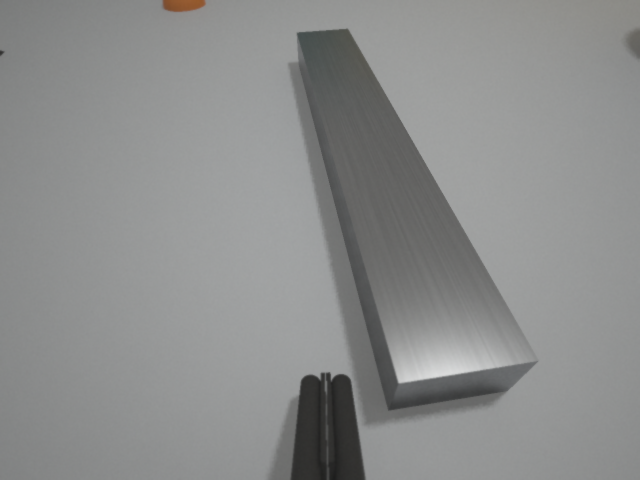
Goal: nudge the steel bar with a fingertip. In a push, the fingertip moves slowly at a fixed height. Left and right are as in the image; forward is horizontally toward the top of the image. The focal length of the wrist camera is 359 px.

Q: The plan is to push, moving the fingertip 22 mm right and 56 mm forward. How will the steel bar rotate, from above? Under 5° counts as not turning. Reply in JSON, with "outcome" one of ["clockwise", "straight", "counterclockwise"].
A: {"outcome": "counterclockwise"}

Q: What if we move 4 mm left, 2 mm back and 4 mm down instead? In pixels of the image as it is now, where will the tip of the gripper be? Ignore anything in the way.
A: [310, 399]

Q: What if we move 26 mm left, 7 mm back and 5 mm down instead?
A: [232, 419]
